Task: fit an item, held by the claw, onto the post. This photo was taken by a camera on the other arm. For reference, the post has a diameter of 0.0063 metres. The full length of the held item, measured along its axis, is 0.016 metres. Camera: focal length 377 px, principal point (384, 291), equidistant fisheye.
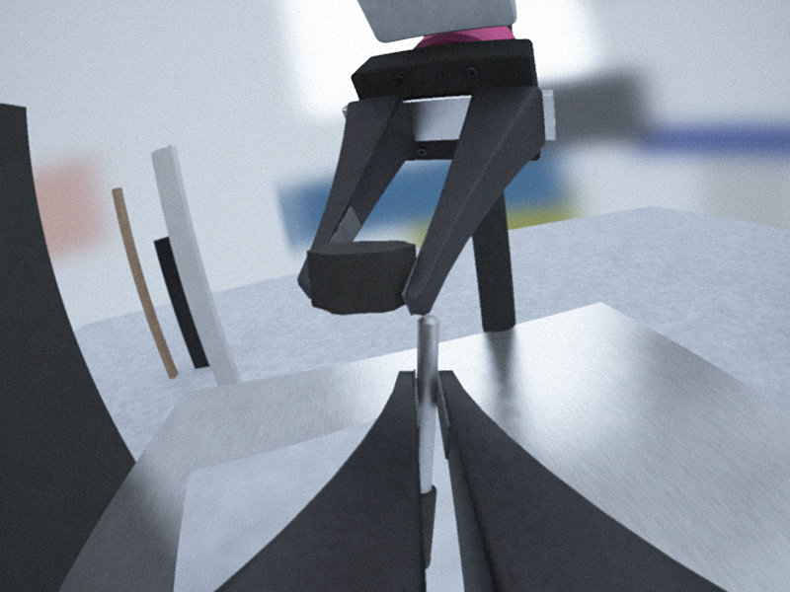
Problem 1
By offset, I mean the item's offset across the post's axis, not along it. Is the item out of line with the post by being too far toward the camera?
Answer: No
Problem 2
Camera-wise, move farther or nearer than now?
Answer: Nearer
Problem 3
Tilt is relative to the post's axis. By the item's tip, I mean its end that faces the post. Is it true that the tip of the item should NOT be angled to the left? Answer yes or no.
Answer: no
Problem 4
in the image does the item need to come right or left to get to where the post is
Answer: right
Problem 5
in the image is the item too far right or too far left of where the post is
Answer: too far left
